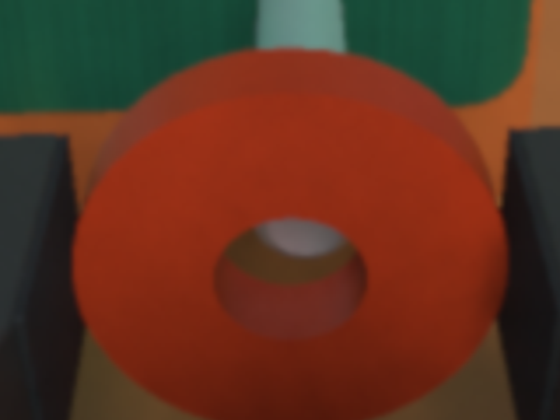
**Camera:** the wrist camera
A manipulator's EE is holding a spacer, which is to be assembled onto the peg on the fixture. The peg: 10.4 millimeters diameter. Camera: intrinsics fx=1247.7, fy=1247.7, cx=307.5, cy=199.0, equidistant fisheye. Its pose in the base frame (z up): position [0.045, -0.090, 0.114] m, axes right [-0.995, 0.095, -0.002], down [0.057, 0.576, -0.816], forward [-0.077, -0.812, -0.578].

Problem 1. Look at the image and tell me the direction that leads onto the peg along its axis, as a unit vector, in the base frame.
[-0.08, -1.00, 0.00]
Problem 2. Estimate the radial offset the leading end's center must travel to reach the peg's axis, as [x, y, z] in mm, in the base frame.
[-1.6, 0.1, -0.5]
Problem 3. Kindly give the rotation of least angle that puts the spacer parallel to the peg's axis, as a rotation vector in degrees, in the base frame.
[0, 0, 0]
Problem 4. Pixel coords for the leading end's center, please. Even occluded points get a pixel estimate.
(289, 228)
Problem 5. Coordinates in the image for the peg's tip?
(306, 223)
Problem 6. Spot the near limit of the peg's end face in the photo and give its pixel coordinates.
(305, 190)
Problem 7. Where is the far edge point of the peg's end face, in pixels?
(307, 255)
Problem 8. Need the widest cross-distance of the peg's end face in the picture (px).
80
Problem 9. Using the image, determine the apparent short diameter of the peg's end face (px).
64
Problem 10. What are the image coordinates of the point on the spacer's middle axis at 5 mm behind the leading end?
(290, 260)
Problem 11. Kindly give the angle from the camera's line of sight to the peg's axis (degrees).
36
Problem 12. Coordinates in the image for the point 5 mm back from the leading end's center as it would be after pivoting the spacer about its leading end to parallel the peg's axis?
(290, 260)
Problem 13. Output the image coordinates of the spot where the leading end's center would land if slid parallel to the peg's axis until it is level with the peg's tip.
(289, 219)
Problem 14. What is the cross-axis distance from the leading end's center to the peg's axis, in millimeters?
2
